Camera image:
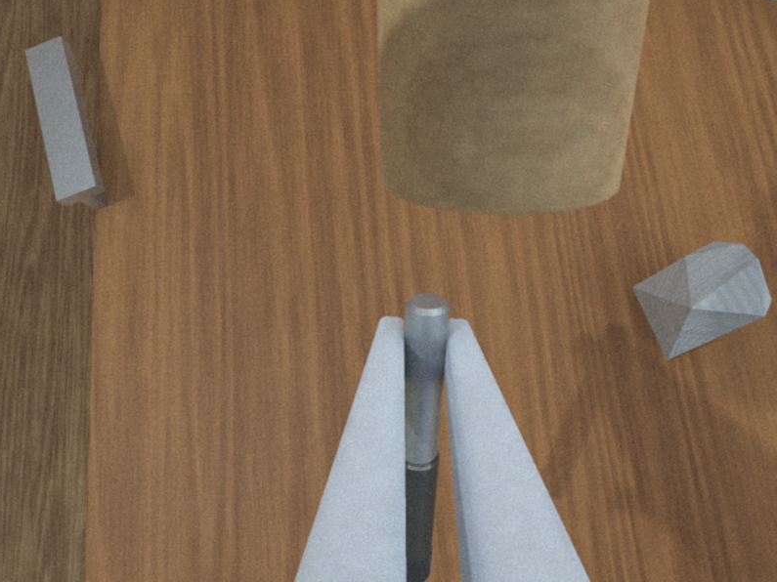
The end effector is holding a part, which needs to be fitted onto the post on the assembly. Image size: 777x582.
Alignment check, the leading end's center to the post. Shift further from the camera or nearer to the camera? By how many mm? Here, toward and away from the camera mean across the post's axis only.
Further, 69.2 mm
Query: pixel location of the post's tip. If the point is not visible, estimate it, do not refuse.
(427, 300)
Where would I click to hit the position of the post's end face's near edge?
(426, 309)
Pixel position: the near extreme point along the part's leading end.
(502, 216)
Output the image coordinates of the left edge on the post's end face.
(410, 299)
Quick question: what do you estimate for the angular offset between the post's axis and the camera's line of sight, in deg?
62°
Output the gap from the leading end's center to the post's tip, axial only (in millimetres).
46.4 mm
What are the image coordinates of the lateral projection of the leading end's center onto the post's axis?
(441, 78)
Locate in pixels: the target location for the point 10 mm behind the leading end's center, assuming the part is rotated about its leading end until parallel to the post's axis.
(512, 34)
